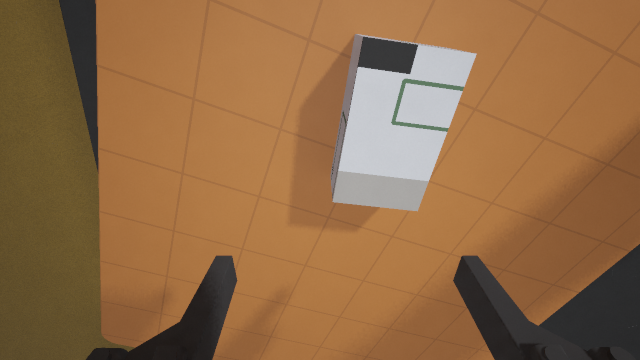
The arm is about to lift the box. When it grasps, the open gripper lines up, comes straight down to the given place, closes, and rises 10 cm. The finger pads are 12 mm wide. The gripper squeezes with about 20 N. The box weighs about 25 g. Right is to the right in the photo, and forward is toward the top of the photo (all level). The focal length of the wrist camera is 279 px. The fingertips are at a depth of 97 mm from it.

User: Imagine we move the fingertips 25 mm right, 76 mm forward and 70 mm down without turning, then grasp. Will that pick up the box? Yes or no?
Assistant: No

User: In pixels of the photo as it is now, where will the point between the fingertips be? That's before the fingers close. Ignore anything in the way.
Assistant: (398, 17)

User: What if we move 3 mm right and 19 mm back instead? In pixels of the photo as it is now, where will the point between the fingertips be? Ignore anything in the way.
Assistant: (353, 304)
